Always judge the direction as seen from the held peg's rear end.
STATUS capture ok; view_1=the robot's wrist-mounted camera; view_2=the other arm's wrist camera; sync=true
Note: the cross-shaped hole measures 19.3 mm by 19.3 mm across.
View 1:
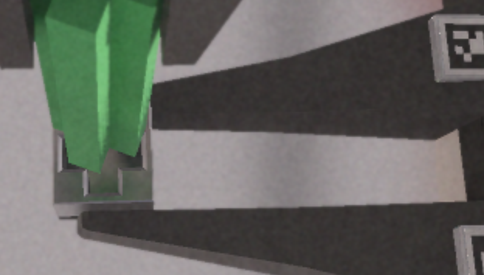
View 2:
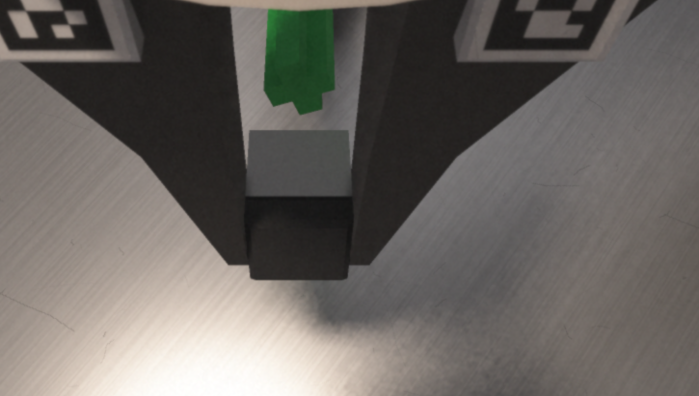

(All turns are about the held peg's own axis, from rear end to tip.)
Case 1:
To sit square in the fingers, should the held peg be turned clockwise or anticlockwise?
anticlockwise
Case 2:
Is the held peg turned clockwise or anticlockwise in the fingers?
clockwise
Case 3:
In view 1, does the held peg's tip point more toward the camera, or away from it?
away
